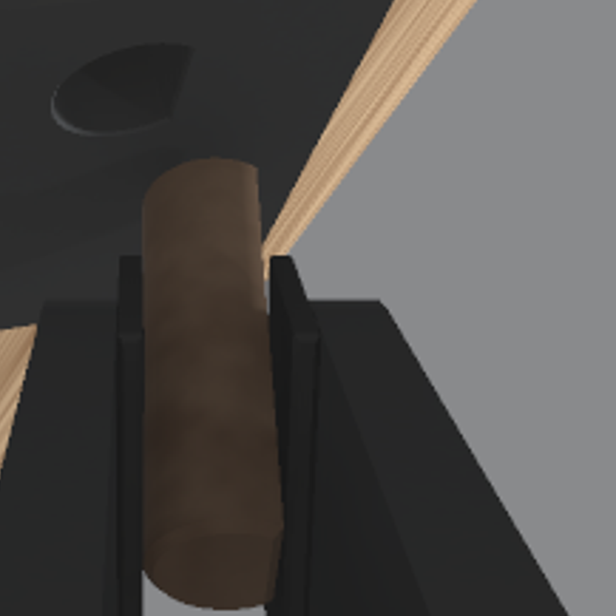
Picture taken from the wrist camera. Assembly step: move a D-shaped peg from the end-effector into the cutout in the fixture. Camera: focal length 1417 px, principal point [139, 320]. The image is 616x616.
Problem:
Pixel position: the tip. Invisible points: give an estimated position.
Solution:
[212, 203]
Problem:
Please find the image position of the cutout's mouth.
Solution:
[133, 92]
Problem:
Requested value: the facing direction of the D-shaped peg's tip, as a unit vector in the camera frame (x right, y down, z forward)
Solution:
[0.00, -0.77, 0.64]
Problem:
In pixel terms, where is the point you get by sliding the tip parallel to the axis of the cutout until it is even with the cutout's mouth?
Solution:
[199, 158]
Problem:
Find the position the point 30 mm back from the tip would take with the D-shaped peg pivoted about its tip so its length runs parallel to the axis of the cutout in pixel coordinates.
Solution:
[325, 594]
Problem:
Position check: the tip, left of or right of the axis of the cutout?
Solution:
Right
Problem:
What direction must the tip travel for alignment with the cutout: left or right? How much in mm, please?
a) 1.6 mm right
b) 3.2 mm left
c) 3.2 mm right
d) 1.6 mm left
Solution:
b
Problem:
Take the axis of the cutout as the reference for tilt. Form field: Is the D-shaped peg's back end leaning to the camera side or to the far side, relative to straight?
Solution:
The back end leans 21° to the camera side.
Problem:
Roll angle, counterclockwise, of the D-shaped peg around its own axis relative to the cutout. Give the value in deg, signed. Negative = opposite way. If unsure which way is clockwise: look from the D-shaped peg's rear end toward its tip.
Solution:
7
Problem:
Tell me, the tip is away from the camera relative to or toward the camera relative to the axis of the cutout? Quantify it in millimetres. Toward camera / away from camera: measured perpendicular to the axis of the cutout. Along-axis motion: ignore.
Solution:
Away, 12.4 mm
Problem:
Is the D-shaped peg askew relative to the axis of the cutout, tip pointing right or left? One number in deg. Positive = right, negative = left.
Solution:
10
